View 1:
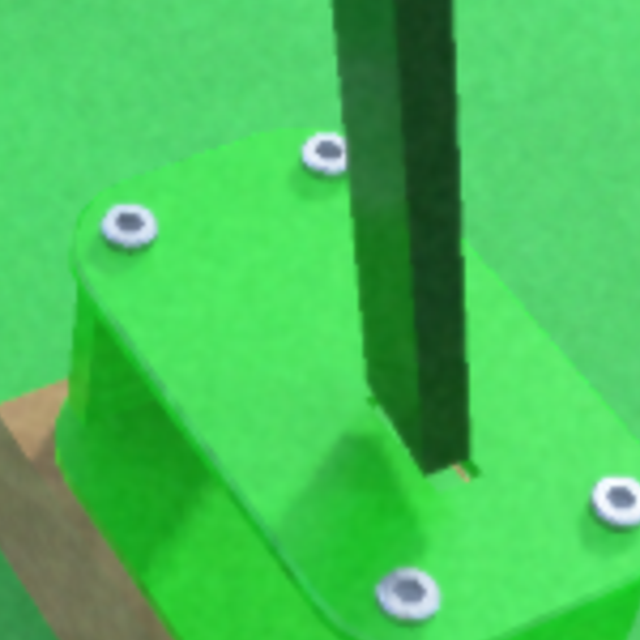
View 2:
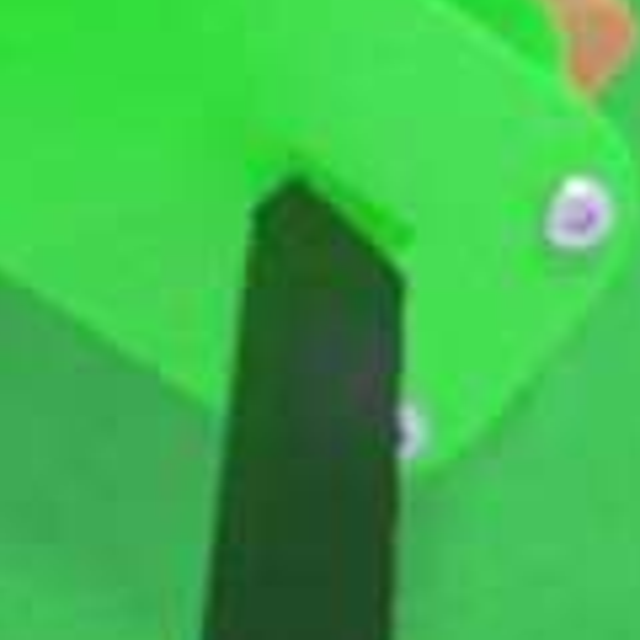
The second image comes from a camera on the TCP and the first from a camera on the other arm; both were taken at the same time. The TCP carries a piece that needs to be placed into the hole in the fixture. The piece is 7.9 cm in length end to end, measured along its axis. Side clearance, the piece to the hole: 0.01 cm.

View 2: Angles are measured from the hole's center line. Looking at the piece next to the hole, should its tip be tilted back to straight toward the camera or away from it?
Its tip should be tilted back away from the camera.
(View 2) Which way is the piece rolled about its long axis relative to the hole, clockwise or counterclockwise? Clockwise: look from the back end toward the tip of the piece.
clockwise
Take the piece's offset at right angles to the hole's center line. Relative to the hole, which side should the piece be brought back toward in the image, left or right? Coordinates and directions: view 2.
Right
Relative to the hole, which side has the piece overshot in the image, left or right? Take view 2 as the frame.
Left
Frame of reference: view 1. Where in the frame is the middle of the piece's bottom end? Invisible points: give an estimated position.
[418, 420]
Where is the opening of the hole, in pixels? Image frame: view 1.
[423, 436]
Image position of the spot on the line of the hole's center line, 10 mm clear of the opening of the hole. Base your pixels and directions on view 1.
[447, 345]
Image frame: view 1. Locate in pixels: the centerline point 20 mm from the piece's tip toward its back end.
[406, 235]
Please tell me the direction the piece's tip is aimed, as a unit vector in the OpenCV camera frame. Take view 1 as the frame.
[0.13, 0.60, 0.79]
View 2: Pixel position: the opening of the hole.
[334, 213]
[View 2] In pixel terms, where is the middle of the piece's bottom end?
[330, 240]
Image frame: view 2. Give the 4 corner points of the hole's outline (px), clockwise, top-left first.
[292, 145], [417, 232], [376, 280], [251, 195]
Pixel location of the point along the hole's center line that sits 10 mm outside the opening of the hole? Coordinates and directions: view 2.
[358, 287]
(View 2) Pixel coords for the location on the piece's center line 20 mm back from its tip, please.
[314, 438]
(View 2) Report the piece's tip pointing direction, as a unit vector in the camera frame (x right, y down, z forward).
[0.05, -0.45, 0.89]
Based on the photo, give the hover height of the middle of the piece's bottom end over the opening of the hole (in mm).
2.3
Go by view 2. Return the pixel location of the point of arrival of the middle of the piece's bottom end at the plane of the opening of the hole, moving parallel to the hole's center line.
[324, 224]
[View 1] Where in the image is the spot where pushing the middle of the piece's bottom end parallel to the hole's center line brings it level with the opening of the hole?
[413, 440]
